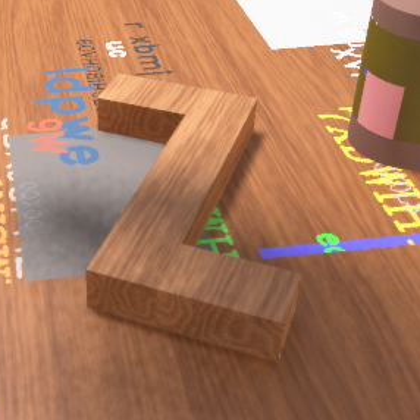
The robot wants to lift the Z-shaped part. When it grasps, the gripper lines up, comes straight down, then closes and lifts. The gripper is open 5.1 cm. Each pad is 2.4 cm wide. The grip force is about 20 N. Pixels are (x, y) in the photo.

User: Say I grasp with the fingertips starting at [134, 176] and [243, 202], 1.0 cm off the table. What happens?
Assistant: It's held firmly, and lifts cleanly.
